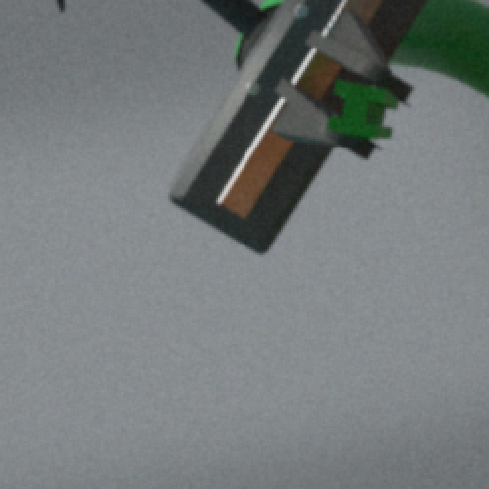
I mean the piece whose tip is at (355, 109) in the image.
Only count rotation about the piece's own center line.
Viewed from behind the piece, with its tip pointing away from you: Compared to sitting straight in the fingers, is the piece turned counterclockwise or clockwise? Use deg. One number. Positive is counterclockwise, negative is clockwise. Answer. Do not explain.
-20
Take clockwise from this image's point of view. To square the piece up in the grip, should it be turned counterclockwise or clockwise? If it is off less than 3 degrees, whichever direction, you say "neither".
clockwise
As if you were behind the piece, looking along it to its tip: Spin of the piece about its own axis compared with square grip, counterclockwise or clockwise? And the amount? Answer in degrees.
20 degrees clockwise
